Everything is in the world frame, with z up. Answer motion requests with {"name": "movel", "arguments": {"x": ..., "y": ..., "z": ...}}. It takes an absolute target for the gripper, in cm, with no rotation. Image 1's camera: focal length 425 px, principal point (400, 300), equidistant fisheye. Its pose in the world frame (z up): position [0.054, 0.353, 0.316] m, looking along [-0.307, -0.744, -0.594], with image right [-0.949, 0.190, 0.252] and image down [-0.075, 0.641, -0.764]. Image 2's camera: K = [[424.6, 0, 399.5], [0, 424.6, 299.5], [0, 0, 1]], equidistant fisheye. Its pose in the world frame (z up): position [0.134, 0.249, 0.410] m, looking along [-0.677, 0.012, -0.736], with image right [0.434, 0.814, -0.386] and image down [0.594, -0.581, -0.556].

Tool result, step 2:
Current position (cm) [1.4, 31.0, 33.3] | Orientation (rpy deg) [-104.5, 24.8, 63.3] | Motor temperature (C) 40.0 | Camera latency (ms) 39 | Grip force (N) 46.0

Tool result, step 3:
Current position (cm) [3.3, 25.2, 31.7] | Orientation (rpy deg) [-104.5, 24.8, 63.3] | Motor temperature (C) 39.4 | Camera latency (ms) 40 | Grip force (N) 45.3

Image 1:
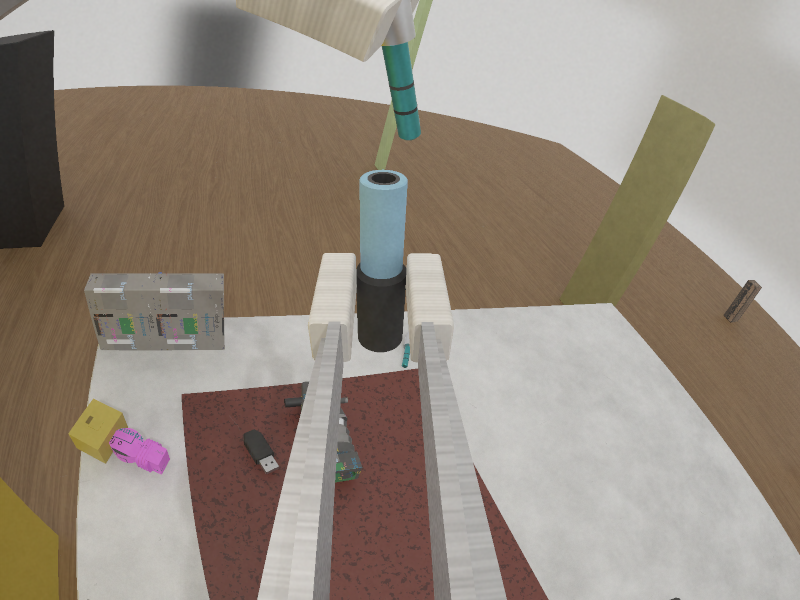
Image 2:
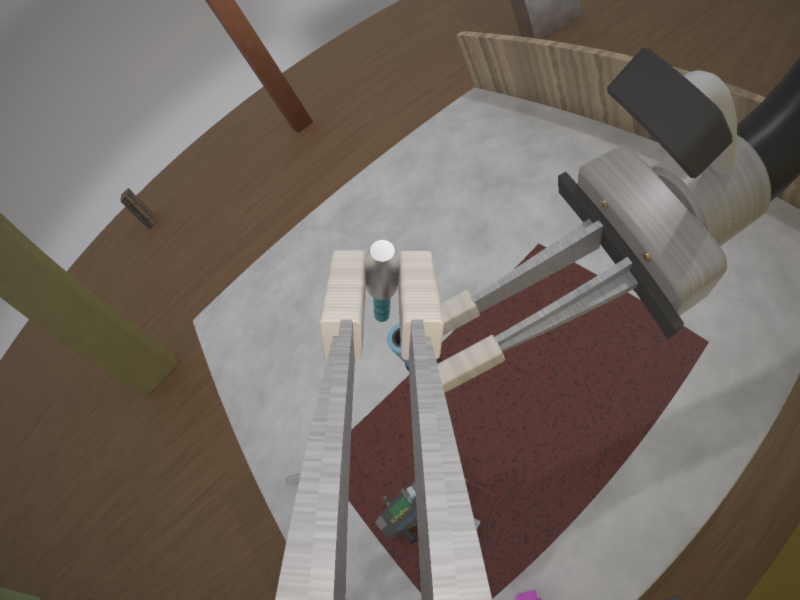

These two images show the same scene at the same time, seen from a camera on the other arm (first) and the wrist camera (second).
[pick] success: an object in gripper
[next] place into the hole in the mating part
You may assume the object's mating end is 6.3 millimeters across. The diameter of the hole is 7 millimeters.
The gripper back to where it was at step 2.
{"name": "movel", "arguments": {"x": 1.4, "y": 31.0, "z": 33.3}}
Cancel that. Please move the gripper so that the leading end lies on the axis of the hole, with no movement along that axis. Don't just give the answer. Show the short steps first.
Now at [3.3, 25.2, 31.7]
Move by [0.7, 0.1, -0.2]
x: 3.3 + 0.7 = 4.0
y: 25.2 + 0.1 = 25.3
z: 31.7 - 0.2 = 31.5
So: {"name": "movel", "arguments": {"x": 4.0, "y": 25.3, "z": 31.5}}
